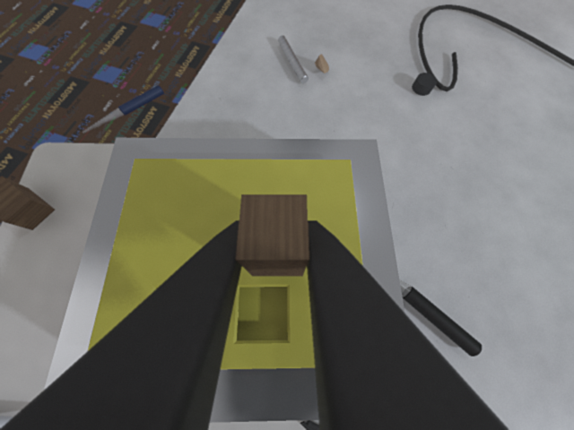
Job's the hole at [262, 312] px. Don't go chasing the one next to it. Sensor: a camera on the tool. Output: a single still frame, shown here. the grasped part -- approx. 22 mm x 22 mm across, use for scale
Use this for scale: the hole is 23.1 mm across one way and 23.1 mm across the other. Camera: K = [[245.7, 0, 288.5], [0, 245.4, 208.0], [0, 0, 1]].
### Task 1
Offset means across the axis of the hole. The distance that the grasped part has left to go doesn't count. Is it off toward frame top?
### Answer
Yes
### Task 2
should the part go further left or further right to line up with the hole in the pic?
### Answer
further left
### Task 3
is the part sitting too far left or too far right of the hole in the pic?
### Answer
too far right
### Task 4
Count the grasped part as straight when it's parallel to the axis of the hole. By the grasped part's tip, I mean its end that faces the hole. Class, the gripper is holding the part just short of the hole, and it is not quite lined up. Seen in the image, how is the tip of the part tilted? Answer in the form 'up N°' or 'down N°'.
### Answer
down 3°
